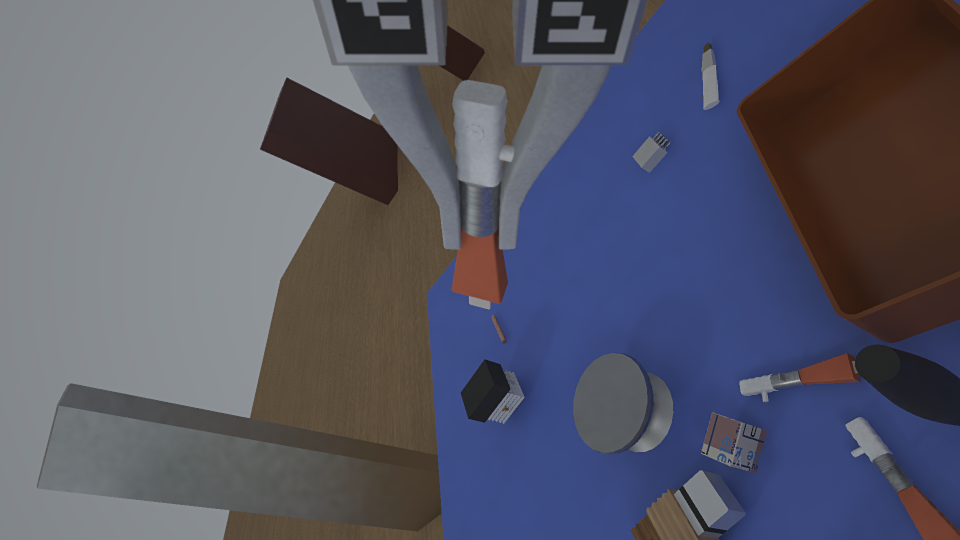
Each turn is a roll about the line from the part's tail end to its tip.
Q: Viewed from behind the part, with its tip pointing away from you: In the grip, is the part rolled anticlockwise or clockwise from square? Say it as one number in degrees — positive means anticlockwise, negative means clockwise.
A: -17
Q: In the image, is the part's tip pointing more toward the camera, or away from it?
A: away
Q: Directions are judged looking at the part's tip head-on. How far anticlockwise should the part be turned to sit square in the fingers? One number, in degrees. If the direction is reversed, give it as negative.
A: -17
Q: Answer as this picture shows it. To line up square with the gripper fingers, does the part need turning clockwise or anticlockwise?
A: anticlockwise
